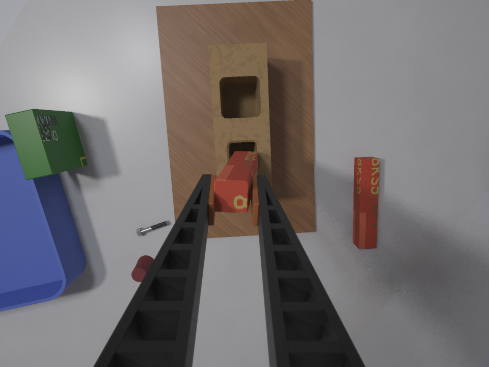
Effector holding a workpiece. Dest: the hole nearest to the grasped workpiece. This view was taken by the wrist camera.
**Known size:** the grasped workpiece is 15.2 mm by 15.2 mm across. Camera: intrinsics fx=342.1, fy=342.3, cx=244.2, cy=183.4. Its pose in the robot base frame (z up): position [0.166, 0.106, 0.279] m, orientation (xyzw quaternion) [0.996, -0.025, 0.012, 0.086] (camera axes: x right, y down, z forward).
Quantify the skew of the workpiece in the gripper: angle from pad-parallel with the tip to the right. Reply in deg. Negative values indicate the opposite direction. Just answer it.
7
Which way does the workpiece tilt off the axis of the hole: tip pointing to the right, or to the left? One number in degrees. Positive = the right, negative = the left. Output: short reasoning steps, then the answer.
Tip at (246, 162)
50 mm back along its center line: (237, 182)
If it were straight, that would be at (249, 173)
The difference has a component of 12.1 px to the left
At about 1.96 px/mm, that's 12.1 / 1.96 = 6.2 mm
Its back end leans asin(6.2 / 50) = 7° that way, so its tip points to the right
Final answer: 7
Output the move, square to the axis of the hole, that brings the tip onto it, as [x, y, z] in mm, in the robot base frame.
[-1.5, 3.8, 0.0]
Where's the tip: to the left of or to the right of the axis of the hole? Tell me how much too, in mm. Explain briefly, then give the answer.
Tip at (246, 162), hole at (243, 156)
Gap along the axis ≈ 4.6 mm
Pushed straight in, it lands at (245, 162)
Its miss has a component of 2.5 px to the right
Scale that way ≈ 1.5 px/mm
Offset = 2.5 / 1.5 = 1.7 mm
Final answer: 1.7 mm right
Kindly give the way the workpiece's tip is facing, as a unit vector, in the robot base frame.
[0.13, 0.09, -0.99]
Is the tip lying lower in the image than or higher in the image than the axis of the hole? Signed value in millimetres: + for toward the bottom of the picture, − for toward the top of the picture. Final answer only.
3.7
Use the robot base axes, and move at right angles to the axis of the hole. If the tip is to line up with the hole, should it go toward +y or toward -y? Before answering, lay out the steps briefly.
Move to the right ≈ -1.7 mm, along [1.00, -0.05, 0.00]
Move toward the bottom of the picture ≈ -3.7 mm, along [-0.05, -1.00, 0.00]
y: -1.7 × -0.05 + -3.7 × -1.0 = 3.8 mm
Final answer: +y
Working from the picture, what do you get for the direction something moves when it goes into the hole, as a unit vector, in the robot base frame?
[0.00, 0.00, -1.00]
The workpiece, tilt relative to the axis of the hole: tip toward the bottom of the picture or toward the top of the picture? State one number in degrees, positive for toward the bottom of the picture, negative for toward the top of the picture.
-5
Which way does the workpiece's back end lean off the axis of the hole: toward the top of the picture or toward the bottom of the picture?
down
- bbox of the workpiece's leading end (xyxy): [235, 151, 257, 173]
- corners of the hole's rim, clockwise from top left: (228, 143), (256, 141), (257, 169), (230, 171)
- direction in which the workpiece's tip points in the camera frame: [0.10, -0.26, 0.96]
